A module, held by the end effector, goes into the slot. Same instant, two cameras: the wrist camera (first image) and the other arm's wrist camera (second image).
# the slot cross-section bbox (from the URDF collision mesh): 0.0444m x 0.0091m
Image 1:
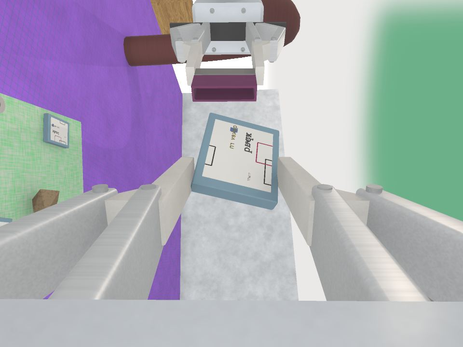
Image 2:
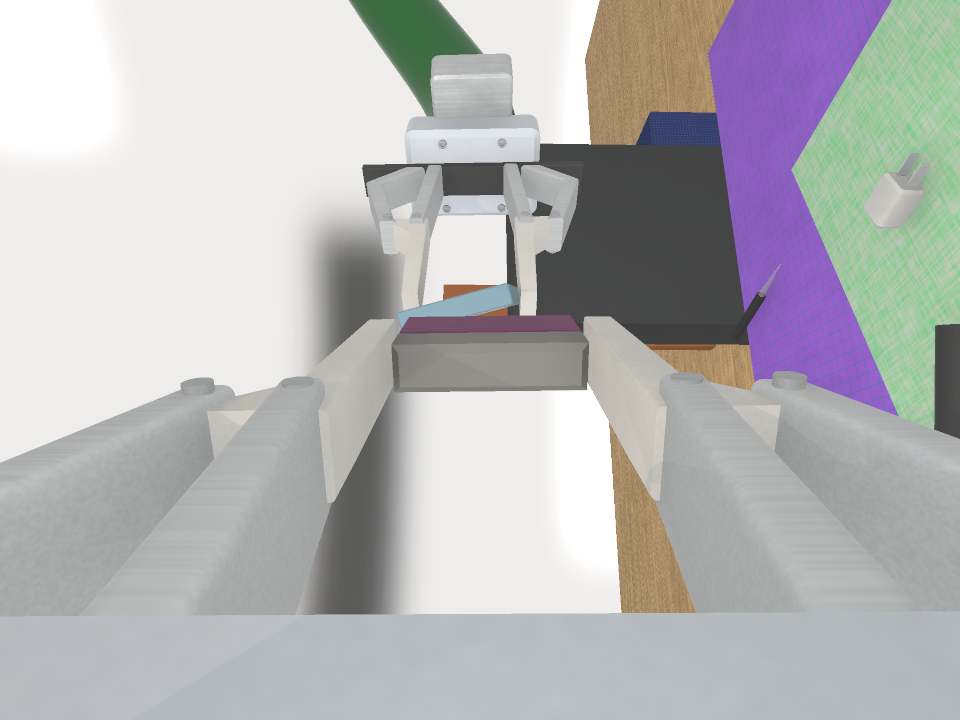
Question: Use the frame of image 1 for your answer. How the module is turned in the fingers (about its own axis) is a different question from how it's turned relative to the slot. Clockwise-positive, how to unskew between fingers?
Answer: -14°

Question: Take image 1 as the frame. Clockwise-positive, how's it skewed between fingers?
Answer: +14°

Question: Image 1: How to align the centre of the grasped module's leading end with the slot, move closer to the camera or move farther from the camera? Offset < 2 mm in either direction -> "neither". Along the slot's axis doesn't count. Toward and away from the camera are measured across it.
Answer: neither

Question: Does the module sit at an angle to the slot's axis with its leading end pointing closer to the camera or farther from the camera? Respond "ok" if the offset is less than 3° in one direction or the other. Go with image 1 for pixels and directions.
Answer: closer

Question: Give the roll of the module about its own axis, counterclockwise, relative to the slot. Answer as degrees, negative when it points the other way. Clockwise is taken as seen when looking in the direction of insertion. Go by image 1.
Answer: -15

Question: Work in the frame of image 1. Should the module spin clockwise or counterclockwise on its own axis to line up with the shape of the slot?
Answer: counterclockwise

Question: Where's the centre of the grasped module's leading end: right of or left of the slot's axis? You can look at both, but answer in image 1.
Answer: right

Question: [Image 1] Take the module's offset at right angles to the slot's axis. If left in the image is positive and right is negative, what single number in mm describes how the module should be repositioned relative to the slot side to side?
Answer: +13.1 mm
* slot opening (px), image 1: (224, 93)
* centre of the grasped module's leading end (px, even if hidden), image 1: (243, 125)
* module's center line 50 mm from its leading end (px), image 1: (234, 193)
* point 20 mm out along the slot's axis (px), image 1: (223, 107)
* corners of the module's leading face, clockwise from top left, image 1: (210, 112), (278, 130), (274, 138), (208, 121)
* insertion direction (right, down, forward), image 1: [0.01, -0.66, 0.75]
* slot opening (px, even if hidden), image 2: (489, 335)
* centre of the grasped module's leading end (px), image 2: (453, 308)
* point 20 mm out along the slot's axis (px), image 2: (489, 321)
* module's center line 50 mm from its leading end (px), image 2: (472, 307)
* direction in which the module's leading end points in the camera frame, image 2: [-0.13, 0.10, -0.99]
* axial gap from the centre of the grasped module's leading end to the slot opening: 0.0439 m
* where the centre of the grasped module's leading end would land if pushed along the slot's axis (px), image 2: (445, 335)
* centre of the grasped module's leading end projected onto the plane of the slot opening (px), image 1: (242, 93)

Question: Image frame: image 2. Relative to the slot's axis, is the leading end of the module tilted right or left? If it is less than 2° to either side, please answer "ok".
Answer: left

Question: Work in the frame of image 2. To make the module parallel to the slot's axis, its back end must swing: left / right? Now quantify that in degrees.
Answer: left, 7°

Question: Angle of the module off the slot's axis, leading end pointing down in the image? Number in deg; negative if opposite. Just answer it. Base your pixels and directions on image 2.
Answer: -10

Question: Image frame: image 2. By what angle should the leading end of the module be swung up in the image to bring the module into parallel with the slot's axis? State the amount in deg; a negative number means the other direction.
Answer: -10
